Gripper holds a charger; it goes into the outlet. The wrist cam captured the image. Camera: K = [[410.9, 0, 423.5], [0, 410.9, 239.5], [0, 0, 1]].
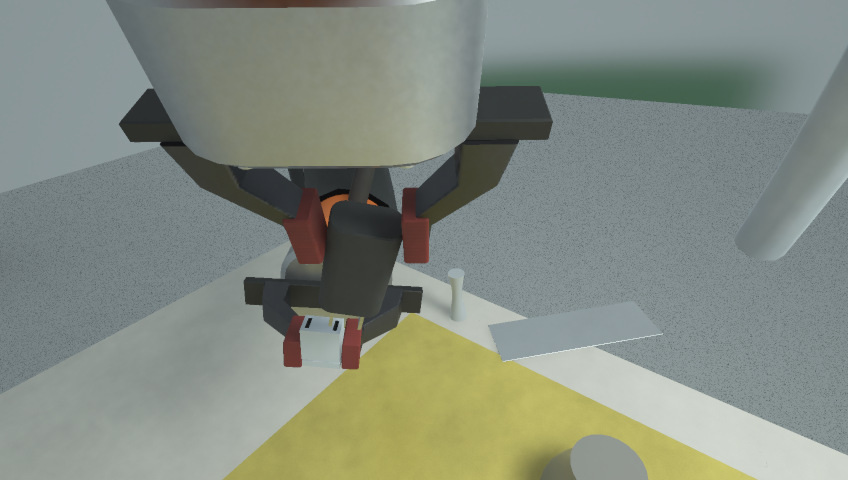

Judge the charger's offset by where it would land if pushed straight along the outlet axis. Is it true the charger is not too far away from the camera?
Yes

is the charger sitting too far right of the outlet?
yes

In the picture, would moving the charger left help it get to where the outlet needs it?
Yes

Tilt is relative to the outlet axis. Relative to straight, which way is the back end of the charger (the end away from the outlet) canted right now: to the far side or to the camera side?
Camera side

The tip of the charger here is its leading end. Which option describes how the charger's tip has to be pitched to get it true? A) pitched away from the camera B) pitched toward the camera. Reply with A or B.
B

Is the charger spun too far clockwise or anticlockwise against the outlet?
anticlockwise

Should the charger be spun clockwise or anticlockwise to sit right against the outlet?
clockwise

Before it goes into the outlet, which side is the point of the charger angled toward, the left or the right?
It's angled toward the left.
